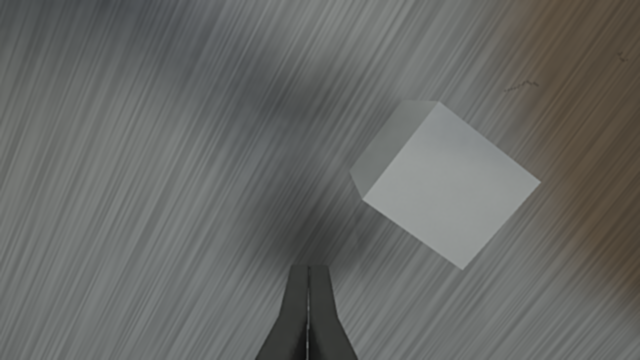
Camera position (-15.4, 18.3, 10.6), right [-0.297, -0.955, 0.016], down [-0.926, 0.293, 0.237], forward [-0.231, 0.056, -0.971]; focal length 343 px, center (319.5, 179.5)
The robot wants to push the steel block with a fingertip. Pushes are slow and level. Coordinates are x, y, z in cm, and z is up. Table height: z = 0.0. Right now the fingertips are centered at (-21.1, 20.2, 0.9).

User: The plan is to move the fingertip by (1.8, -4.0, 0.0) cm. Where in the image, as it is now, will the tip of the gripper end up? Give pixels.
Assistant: (417, 204)

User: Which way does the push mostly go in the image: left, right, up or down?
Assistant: right

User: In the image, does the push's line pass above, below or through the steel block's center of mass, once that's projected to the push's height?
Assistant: Below it

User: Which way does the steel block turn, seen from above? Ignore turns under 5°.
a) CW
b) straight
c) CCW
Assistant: c

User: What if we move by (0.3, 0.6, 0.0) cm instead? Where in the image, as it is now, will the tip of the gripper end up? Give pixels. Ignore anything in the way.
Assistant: (288, 289)
